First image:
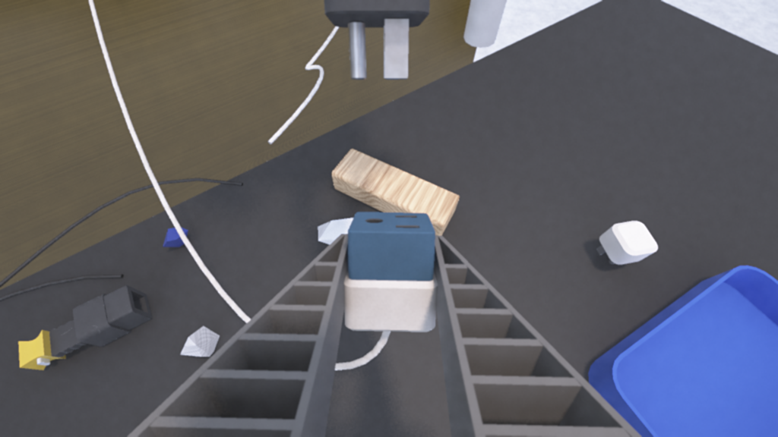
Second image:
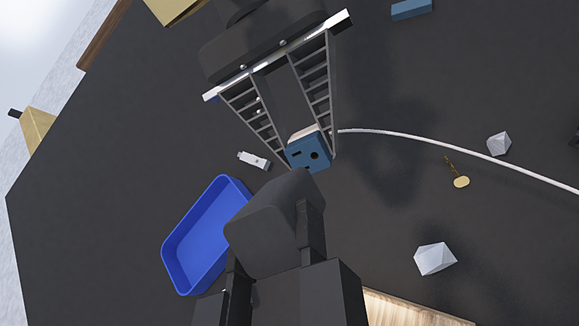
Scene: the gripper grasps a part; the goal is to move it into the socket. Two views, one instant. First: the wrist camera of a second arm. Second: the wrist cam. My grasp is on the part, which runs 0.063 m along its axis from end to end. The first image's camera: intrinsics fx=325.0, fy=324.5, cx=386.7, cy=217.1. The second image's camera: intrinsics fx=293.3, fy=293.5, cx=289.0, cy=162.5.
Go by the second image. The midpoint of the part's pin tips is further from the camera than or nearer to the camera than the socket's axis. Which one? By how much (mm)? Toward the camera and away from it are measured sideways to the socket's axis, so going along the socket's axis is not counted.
3.9 mm nearer
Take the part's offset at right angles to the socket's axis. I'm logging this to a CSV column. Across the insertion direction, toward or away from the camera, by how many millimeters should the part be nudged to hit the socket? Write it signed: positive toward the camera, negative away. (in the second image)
-3.9
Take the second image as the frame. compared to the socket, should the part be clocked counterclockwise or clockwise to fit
clockwise
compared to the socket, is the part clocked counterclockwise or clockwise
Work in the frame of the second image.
counterclockwise
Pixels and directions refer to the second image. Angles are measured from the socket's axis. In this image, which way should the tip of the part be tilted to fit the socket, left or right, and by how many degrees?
Left, 5 degrees
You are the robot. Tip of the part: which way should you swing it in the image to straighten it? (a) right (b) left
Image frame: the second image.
b
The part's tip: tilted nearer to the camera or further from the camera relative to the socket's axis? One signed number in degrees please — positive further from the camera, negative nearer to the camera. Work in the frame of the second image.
6
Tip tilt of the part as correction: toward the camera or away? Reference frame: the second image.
As correction, the tip should be tilted 6° toward the camera.
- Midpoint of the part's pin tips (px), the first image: (378, 79)
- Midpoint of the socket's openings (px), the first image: (391, 220)
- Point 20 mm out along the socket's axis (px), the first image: (392, 161)
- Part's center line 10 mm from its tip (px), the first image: (377, 41)
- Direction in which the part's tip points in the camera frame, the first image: [0.01, 0.92, 0.40]
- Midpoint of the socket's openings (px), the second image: (307, 159)
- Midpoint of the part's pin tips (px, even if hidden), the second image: (301, 185)
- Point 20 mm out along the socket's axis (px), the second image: (302, 171)
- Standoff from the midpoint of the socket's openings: 44.4 mm
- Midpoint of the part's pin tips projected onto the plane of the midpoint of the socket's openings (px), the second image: (312, 155)
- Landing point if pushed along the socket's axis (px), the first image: (377, 221)
